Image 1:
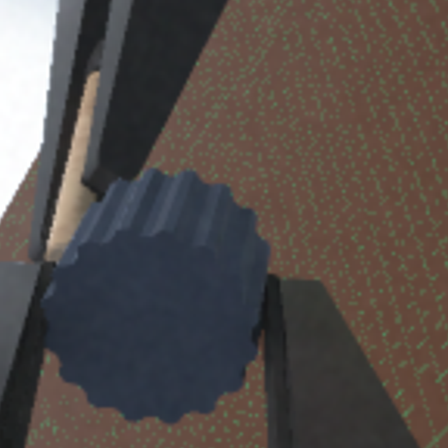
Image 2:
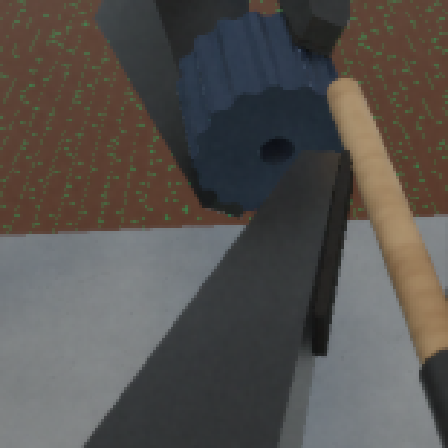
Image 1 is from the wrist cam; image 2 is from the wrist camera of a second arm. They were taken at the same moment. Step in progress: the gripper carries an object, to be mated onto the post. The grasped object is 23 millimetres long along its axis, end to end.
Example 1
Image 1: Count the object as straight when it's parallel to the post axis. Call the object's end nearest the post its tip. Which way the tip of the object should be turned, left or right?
It should be turned to the left.

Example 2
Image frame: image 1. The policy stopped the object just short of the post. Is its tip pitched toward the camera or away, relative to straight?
Its tip is pitched away from the camera.

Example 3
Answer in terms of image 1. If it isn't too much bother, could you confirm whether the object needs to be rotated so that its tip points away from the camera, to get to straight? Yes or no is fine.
No

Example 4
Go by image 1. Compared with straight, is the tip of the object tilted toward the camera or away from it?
The tip is tilted 5.9° away from the camera.

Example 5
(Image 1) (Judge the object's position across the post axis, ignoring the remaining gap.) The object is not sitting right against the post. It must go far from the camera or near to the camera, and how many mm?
Far from the camera, by 5.6 mm.

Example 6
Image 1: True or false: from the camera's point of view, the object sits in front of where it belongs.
True

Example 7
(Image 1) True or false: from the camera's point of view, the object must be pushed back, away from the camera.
True

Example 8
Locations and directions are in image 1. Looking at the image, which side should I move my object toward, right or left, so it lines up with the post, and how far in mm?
Left, 17.3 mm

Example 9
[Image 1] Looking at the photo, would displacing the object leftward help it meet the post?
Yes

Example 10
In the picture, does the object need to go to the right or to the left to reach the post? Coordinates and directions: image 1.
It needs to go to the left.
